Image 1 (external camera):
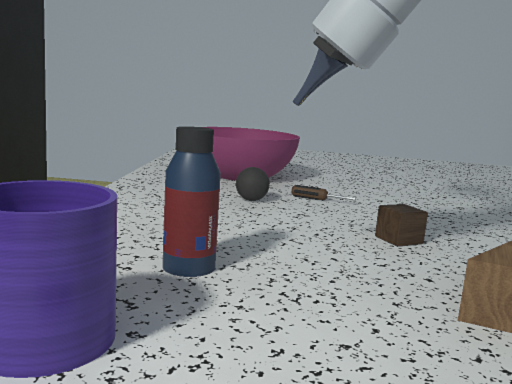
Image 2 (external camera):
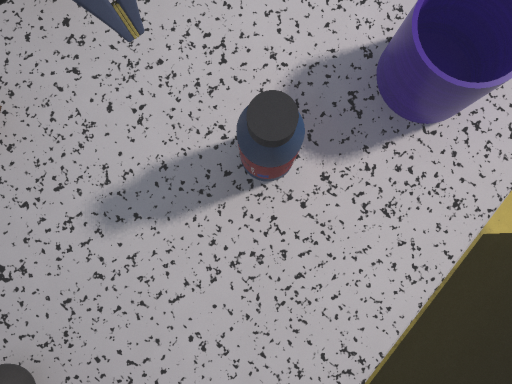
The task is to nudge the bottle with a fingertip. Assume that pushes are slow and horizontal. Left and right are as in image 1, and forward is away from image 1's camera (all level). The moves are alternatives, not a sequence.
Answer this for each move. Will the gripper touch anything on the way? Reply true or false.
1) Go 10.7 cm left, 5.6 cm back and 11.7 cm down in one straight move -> true
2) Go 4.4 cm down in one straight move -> false
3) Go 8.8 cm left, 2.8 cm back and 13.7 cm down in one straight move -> true
